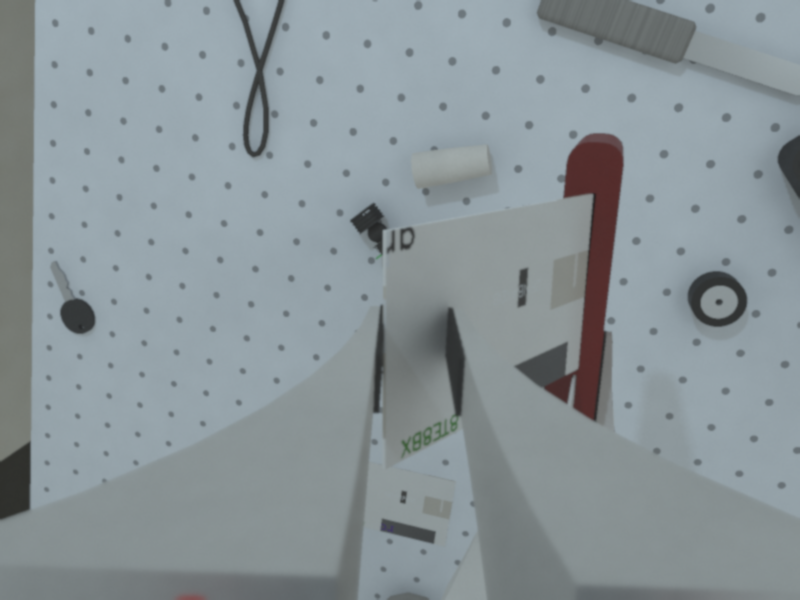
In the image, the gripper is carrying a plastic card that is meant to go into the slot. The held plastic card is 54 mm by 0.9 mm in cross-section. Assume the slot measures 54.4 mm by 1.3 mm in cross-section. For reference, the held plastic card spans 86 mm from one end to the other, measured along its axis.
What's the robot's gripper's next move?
Swing the plastic card's rear end 26° right, pivoting on its tip. Then push it straight in.
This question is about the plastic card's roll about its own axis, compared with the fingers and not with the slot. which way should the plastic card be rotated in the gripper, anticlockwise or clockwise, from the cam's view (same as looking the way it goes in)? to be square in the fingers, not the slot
clockwise
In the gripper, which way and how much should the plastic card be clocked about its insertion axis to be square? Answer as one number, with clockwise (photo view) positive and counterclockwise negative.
2°
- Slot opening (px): (584, 283)
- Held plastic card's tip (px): (584, 284)
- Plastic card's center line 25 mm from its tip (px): (539, 300)
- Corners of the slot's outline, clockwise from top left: (591, 196), (595, 197), (577, 364), (573, 363)
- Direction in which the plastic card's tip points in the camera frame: [0.68, -0.19, 0.71]
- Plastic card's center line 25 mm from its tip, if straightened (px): (579, 307)
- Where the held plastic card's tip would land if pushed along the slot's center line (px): (584, 283)
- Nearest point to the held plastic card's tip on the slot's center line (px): (584, 284)
